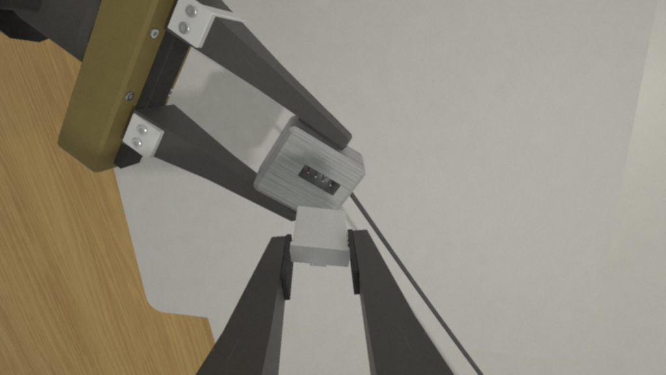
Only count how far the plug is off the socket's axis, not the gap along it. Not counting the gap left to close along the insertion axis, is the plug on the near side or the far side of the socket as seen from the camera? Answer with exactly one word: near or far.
far
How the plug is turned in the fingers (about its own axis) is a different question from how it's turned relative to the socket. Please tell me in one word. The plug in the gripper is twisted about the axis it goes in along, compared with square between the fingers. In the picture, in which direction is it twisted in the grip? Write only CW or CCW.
CW
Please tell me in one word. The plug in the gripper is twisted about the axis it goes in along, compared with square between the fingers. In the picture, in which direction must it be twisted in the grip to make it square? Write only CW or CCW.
CCW
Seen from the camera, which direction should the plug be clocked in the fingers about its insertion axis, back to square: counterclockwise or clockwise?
counterclockwise
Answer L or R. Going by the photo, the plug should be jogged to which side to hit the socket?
L
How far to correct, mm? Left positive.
1.1 mm
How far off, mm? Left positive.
-1.1 mm
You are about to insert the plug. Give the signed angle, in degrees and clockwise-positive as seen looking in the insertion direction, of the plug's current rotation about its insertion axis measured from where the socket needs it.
-26°
